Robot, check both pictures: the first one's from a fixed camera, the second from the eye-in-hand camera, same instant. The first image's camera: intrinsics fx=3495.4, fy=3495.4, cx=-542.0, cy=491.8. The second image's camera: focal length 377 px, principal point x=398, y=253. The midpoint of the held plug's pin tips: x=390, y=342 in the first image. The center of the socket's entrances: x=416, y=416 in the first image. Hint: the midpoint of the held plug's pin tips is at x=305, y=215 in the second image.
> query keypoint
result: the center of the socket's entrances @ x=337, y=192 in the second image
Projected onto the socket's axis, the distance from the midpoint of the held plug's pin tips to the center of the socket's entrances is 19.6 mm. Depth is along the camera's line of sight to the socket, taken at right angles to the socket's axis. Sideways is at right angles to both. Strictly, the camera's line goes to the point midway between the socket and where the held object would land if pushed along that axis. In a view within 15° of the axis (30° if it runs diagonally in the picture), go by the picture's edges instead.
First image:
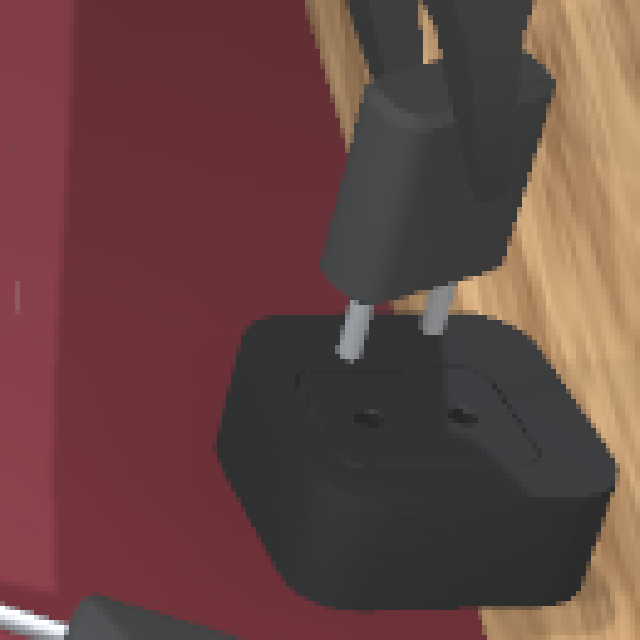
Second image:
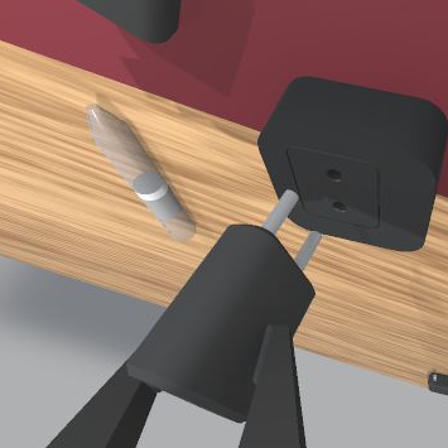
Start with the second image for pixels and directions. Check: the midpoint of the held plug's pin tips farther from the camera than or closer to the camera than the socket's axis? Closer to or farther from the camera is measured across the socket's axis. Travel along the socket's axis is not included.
Closer

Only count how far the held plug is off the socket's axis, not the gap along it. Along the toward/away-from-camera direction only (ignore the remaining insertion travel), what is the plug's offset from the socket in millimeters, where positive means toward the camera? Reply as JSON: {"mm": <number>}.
{"mm": 9.6}

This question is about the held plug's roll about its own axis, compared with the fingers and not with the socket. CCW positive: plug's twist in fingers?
+13.2°

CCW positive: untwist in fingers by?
-13.2°

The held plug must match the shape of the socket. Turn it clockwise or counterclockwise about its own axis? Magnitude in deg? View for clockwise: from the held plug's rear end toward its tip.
Clockwise, 17.1 degrees

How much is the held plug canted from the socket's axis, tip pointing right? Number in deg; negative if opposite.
6.9

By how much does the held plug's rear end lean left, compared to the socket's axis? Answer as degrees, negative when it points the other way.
6.9

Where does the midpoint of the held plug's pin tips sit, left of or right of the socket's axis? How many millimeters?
Left, 6.9 mm

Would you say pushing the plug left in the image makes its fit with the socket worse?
Yes
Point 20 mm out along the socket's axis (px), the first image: x=441, y=330
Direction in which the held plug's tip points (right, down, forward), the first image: [-0.03, 0.73, 0.68]
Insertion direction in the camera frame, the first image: [-0.08, 0.80, 0.59]
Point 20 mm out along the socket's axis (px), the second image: x=319, y=236
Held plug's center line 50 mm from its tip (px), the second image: x=216, y=359
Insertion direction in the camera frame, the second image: [0.23, -0.85, 0.47]
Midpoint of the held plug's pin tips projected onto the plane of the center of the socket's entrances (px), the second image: x=325, y=169
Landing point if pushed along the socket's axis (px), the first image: x=366, y=427

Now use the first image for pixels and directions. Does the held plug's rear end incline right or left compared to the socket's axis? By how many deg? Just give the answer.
Left, 0.2 degrees
